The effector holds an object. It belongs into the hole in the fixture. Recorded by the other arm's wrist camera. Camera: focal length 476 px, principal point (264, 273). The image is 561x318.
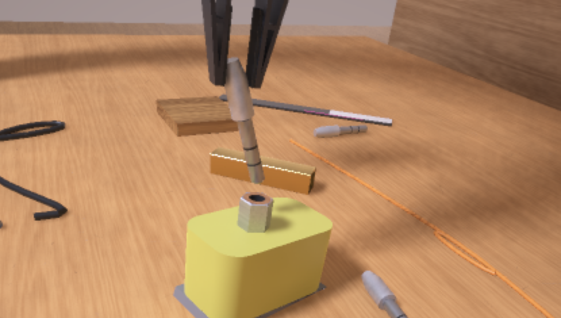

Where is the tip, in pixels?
(258, 181)
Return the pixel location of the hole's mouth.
(257, 198)
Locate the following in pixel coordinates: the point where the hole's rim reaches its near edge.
(256, 201)
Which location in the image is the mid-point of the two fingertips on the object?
(234, 84)
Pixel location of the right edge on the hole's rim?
(265, 199)
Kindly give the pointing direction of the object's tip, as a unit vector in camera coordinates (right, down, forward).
[0.19, 0.76, 0.62]
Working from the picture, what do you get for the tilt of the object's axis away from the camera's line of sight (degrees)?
62 degrees
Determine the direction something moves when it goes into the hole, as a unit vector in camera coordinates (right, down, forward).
[-0.13, 0.83, 0.54]
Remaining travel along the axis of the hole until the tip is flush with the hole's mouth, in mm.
2 mm
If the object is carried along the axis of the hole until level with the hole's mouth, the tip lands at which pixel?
(257, 186)
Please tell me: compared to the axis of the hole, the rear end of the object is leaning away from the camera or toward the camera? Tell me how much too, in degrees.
toward, 7 degrees
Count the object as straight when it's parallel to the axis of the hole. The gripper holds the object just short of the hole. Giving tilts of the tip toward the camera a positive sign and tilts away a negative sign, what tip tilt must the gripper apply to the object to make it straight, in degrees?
+7°
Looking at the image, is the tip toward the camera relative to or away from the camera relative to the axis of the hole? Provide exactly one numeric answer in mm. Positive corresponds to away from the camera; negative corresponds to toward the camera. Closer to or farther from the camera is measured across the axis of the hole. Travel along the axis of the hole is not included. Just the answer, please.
13
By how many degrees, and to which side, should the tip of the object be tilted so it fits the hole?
18° to the left
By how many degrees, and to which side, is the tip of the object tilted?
18° to the right
